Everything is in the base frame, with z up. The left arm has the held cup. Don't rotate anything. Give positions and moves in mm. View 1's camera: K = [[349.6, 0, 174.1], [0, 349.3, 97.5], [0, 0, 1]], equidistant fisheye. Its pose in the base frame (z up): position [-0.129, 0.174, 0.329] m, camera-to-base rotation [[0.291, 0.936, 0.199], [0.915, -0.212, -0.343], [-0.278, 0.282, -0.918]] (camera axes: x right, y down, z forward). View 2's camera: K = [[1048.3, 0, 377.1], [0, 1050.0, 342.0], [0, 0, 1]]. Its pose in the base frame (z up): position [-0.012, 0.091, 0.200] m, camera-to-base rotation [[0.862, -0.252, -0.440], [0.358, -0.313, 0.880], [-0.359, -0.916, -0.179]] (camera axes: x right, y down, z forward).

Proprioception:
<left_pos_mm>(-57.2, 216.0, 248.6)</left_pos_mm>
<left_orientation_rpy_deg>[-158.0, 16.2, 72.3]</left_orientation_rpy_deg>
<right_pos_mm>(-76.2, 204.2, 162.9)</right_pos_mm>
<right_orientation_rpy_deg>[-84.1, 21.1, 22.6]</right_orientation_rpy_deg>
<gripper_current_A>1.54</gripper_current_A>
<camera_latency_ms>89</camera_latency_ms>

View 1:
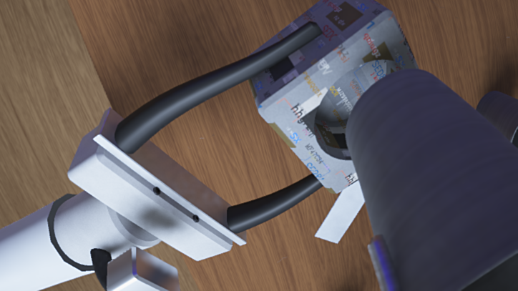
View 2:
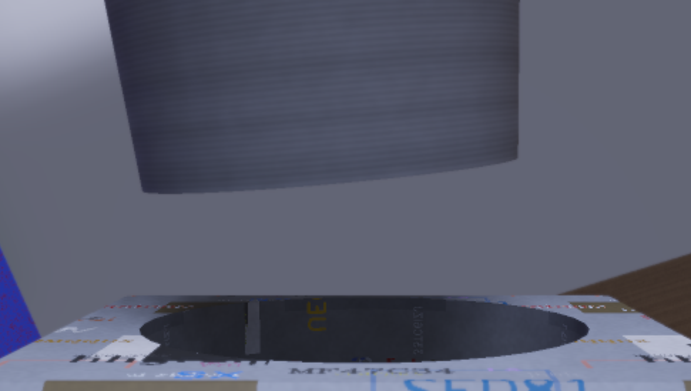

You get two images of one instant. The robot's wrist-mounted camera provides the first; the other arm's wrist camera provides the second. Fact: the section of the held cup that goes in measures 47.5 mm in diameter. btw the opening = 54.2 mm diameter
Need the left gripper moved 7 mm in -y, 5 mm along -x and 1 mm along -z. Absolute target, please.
(-62.2, 209.0, 247.6)
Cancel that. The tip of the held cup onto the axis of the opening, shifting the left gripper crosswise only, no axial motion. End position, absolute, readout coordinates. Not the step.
(-50.3, 210.3, 247.3)
